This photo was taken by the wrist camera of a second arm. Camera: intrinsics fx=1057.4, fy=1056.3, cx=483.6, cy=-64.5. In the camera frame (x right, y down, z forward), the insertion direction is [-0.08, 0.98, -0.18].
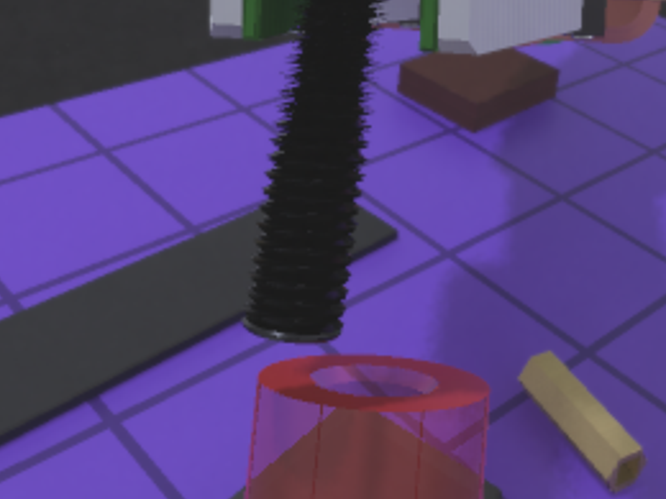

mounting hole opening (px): (375, 380)
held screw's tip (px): (291, 330)
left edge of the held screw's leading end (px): (241, 324)
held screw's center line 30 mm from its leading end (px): (338, 21)
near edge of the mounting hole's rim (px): (375, 393)
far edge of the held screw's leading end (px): (295, 317)
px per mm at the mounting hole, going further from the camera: 2.3
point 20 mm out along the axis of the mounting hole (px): (392, 189)

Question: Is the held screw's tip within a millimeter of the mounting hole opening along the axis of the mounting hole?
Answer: no
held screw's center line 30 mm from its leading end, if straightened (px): (323, 20)
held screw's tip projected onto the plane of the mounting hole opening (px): (283, 406)

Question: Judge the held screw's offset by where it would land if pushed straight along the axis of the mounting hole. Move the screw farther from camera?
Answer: Yes

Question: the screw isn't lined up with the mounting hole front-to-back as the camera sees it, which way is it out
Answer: forward, toward the camera

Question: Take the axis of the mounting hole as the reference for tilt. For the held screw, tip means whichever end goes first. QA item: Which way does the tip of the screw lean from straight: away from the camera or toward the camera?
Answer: The tip leans 3.6° away from the camera.

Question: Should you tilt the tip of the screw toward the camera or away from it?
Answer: toward

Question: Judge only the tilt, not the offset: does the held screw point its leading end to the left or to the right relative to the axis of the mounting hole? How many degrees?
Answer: left, 2.9°

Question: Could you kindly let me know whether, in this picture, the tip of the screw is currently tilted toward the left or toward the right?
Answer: The tip is tilted toward the left.
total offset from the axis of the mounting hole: 0.0153 m
